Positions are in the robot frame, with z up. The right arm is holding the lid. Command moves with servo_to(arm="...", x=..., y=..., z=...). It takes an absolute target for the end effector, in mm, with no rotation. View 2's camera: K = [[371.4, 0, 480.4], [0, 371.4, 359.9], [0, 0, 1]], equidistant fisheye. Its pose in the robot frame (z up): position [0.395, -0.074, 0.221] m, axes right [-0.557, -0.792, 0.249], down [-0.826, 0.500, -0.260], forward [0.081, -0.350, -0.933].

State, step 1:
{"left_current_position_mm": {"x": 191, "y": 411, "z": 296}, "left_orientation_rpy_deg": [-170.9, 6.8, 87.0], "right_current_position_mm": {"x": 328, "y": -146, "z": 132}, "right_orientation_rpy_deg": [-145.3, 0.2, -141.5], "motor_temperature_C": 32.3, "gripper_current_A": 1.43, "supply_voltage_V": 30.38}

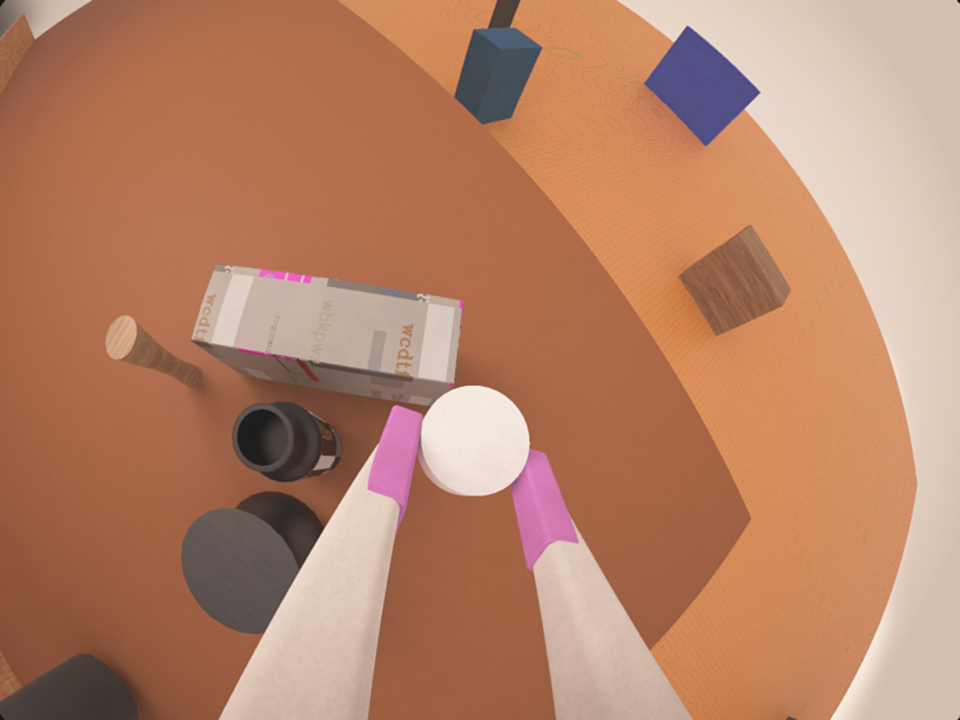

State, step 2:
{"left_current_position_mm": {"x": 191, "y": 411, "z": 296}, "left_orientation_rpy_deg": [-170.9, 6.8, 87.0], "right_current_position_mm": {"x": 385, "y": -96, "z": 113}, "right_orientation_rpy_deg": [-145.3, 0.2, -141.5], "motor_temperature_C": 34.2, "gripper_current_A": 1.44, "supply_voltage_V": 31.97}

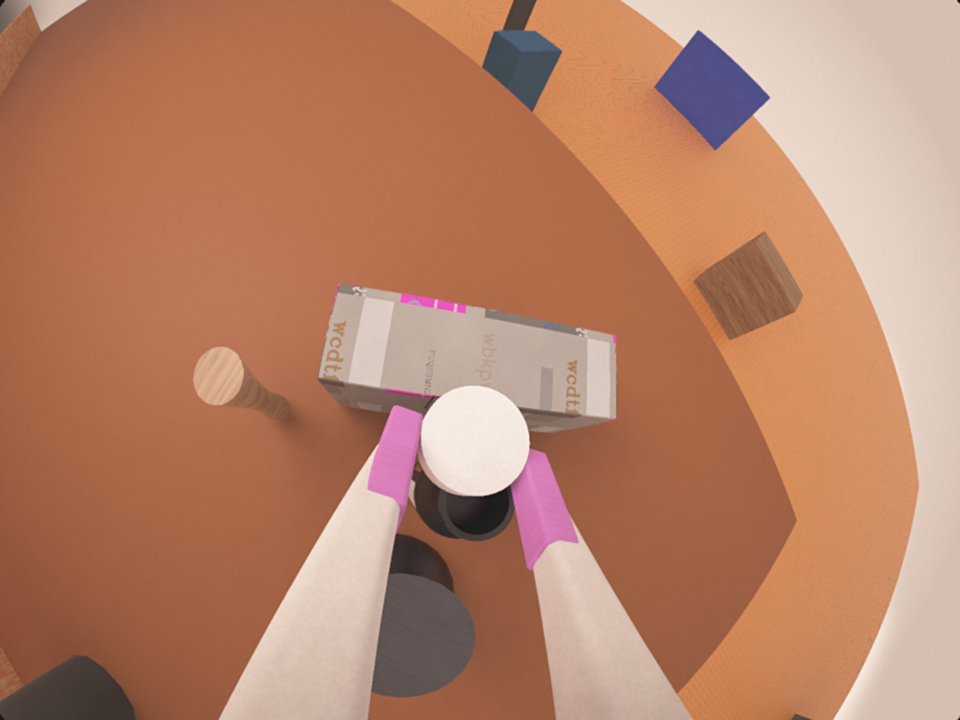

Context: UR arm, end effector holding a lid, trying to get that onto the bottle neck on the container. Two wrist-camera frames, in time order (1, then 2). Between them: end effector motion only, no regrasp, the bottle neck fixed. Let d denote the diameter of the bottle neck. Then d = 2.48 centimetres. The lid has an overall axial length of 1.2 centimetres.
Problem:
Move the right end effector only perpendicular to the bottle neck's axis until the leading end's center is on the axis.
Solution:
servo_to(arm="right", x=368, y=-89, z=113)
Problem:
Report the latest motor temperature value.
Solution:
34.2 C
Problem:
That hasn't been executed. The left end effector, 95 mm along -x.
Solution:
servo_to(arm="left", x=96, y=411, z=296)
